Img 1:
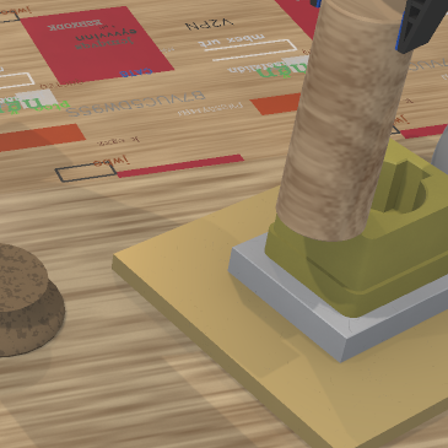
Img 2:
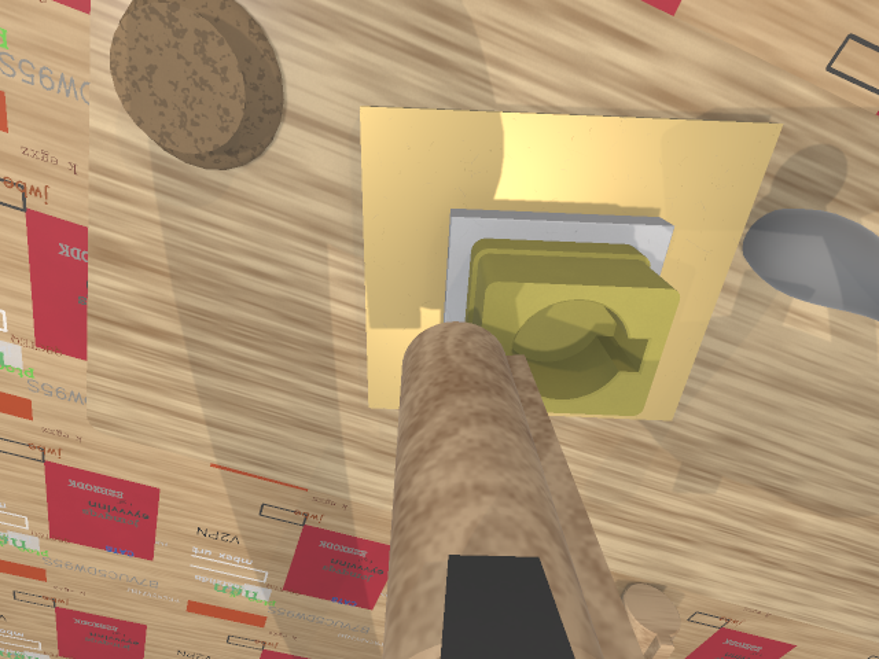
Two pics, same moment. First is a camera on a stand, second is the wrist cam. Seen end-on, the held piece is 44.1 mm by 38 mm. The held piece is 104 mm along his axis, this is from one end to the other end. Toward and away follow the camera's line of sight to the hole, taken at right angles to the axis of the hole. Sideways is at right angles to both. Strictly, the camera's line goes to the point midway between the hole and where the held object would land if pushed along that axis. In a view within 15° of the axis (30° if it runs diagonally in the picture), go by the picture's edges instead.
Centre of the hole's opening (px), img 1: (377, 184)
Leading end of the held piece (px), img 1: (320, 216)
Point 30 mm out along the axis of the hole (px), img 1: (392, 129)
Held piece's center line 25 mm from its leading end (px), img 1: (332, 168)
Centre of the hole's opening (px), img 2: (569, 354)
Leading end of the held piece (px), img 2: (454, 366)
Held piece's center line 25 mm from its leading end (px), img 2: (459, 408)
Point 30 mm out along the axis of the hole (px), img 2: (594, 404)
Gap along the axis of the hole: 2.7 mm
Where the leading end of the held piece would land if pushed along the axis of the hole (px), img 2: (453, 362)
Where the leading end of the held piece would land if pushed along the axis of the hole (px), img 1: (319, 221)
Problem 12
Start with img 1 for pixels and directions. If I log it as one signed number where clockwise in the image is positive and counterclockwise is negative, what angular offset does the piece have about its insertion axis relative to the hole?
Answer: -3.3°
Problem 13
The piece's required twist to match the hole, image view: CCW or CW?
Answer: CW
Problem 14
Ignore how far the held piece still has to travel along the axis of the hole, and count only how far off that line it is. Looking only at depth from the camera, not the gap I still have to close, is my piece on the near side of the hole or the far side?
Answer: It's on the near side.
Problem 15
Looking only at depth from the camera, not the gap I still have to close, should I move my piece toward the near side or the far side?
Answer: Toward the far side.
